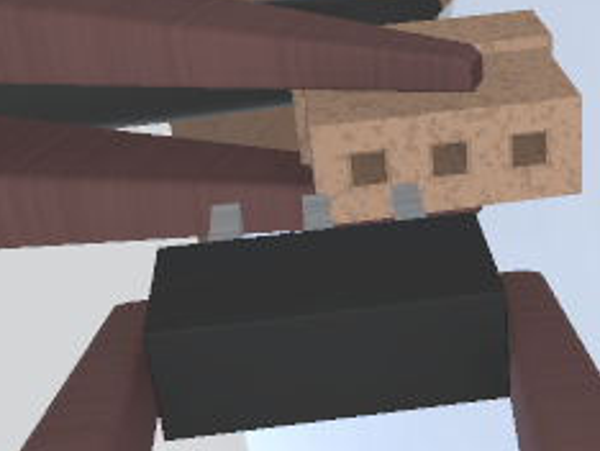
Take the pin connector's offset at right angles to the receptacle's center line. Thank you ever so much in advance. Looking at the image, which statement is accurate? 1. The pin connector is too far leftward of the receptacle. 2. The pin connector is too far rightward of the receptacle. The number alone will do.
1
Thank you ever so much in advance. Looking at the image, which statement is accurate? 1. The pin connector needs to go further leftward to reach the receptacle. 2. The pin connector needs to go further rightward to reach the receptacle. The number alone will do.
2
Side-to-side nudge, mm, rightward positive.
19.9 mm
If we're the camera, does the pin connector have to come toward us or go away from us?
away from us
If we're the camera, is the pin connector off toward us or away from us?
toward us
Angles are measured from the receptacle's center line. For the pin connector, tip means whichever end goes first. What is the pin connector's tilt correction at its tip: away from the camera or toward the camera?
The tip needs 2.5° toward the camera.
